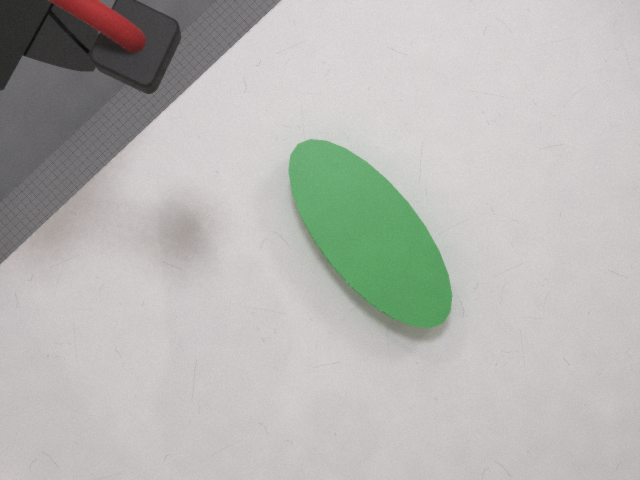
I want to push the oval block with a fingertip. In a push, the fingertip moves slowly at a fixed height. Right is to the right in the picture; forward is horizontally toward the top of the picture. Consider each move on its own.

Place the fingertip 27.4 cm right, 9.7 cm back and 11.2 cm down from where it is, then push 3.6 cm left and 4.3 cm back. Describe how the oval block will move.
It slides, and turns clockwise by about 30° (seen from above).

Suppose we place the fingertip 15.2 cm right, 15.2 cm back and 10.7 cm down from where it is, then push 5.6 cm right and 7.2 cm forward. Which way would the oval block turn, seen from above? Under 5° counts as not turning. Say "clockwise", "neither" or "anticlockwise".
clockwise

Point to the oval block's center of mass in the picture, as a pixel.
(368, 234)

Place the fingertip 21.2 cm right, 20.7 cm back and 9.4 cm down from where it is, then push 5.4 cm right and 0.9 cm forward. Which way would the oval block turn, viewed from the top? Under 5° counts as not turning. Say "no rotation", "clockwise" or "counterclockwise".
counterclockwise

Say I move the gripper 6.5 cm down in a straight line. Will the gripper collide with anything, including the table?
No.

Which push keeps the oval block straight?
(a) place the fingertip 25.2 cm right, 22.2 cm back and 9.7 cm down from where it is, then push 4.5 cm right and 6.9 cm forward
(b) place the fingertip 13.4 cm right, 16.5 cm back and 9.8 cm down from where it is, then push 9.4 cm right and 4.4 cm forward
(b)
